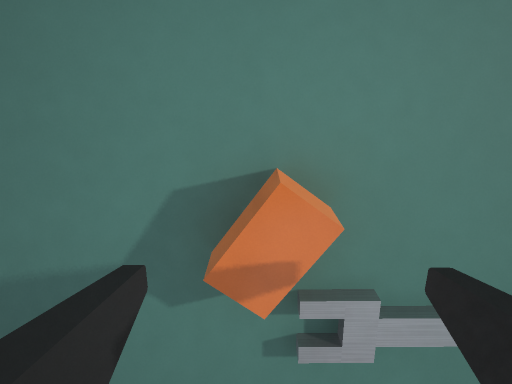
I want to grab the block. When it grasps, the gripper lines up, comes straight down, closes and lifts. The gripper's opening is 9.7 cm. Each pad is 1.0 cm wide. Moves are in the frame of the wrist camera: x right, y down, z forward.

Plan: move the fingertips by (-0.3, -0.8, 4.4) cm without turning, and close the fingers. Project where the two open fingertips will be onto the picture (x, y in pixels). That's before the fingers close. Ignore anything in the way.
(172, 235) and (372, 237)

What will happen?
It's held firmly, and lifts cleanly.
